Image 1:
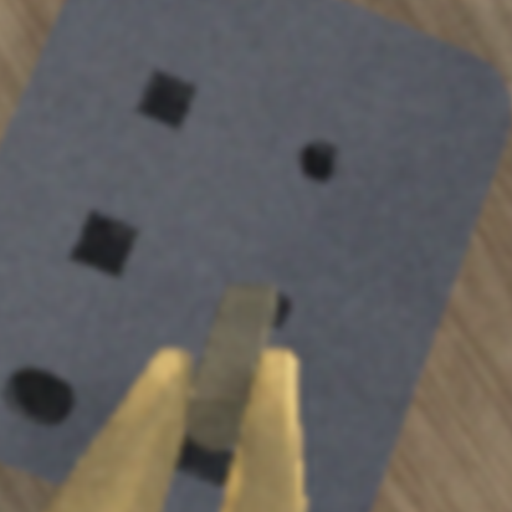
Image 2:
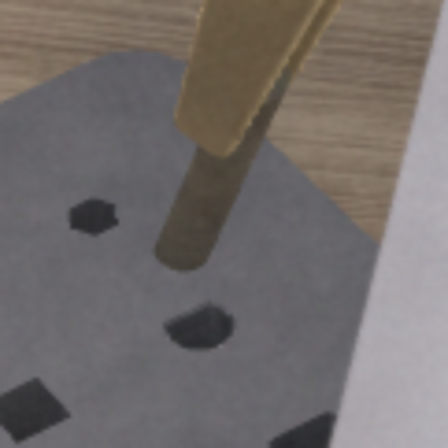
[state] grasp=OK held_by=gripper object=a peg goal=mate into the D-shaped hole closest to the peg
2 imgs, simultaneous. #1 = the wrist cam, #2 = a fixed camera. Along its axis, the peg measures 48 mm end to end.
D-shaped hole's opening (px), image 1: [262, 306]
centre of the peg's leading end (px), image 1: [249, 297]
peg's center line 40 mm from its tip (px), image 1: [224, 393]
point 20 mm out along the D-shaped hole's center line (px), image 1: [267, 303]
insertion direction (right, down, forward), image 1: [-0.12, 0.18, 0.98]
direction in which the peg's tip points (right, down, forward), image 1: [0.00, -0.17, 0.99]
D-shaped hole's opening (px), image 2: [199, 324]
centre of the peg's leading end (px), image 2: [181, 244]
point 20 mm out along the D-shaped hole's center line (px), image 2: [198, 226]
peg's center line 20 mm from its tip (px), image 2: [211, 176]
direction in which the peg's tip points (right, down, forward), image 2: [-0.08, 0.38, 0.92]
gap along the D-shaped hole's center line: 18 mm
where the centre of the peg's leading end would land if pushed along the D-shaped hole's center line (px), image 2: [182, 333]
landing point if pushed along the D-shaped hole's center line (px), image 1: [246, 300]
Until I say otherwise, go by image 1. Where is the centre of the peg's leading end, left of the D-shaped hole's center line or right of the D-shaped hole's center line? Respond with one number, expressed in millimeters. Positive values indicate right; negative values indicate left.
-3
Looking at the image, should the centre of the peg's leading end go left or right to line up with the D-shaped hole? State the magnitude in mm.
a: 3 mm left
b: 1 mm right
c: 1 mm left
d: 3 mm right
d
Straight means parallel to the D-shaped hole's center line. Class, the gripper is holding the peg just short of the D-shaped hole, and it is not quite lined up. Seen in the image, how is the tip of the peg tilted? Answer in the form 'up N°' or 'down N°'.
up 20°
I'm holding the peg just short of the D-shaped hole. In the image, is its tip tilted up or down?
Up
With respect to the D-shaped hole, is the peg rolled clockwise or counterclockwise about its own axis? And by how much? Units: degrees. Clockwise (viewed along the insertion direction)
counterclockwise, 22°
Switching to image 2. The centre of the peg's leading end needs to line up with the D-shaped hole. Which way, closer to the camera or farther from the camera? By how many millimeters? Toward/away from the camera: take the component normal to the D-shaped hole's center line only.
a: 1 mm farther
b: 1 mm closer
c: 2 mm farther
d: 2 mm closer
c
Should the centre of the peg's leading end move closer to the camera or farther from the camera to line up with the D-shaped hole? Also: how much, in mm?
farther, 2 mm
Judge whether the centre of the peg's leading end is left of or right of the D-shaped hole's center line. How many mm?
left, 2 mm
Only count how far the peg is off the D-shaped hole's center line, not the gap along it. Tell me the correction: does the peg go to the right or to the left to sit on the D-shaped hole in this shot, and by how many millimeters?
To the right, 2 millimeters
